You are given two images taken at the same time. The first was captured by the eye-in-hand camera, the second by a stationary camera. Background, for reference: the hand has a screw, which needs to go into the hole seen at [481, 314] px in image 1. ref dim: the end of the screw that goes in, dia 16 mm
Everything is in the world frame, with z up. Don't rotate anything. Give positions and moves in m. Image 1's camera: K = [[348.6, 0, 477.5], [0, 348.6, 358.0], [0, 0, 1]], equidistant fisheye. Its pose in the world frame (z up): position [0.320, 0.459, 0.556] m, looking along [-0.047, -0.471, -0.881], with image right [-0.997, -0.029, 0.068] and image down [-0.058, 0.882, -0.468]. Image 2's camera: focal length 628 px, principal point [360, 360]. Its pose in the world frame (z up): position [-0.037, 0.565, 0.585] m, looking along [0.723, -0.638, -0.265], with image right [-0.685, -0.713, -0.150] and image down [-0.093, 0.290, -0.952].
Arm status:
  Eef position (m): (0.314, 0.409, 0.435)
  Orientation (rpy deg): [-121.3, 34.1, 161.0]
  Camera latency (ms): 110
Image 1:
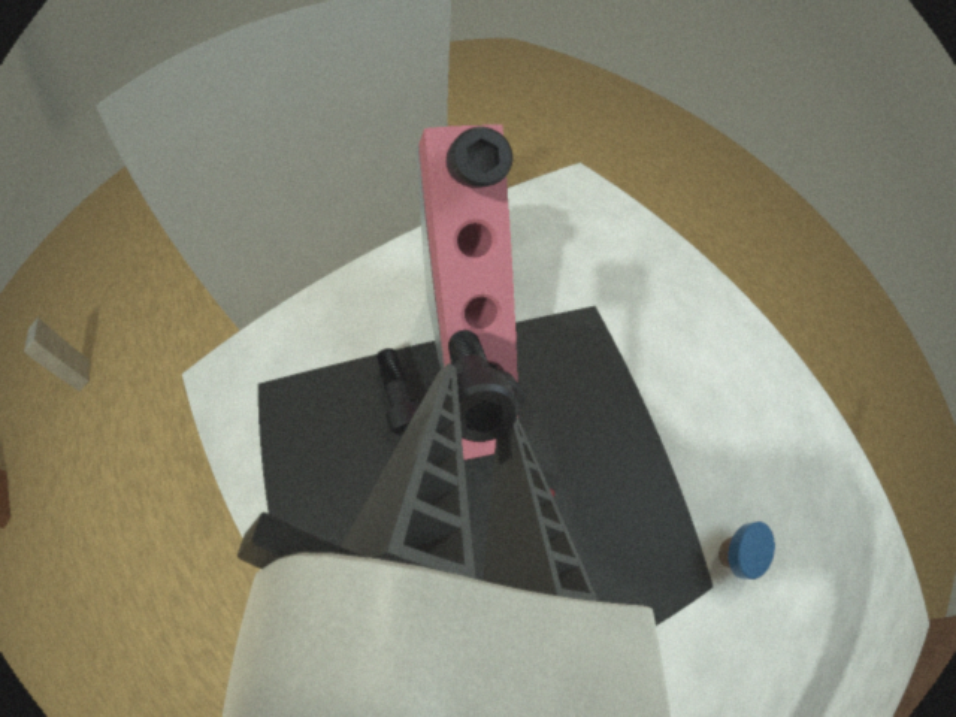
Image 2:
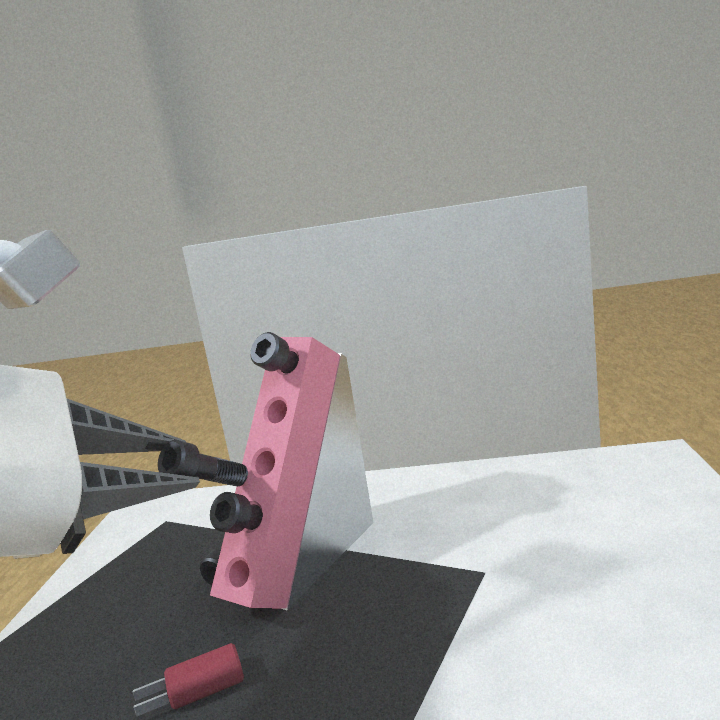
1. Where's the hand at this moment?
(0.314, 0.409, 0.435)
